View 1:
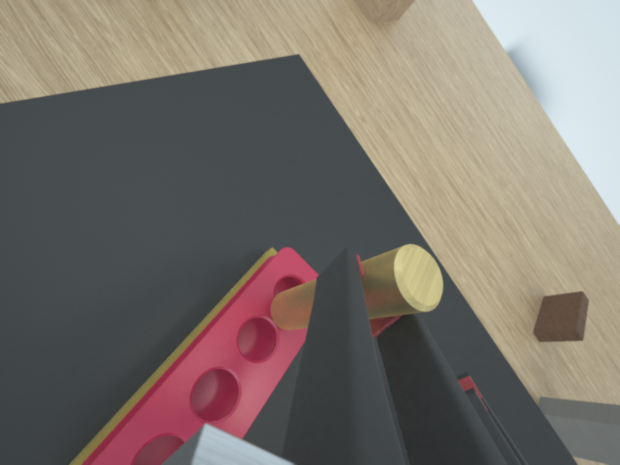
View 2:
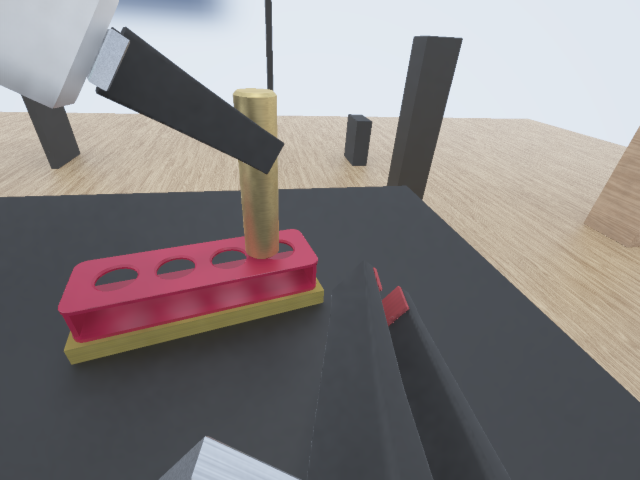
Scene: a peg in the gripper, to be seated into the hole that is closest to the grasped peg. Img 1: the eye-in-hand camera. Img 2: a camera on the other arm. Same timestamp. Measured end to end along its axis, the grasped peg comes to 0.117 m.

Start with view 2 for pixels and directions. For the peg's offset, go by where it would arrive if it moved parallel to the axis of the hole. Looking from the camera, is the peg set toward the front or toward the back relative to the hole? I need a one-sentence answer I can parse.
It is set toward the front.

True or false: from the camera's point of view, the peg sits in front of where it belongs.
True

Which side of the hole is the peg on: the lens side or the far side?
the lens side

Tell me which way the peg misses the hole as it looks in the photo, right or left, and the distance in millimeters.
Left, 11.7 millimeters

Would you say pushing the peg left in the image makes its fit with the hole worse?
Yes
